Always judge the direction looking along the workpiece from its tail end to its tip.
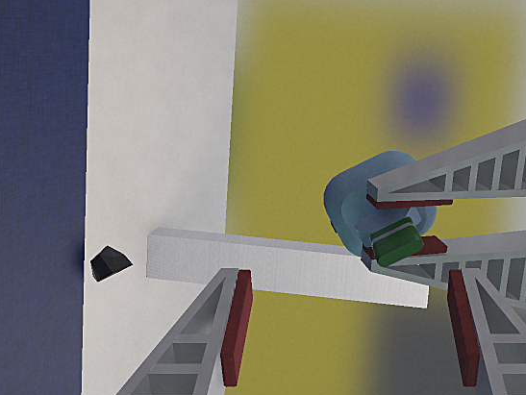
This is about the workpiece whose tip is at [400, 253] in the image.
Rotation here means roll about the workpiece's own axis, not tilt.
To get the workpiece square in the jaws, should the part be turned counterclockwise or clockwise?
counterclockwise
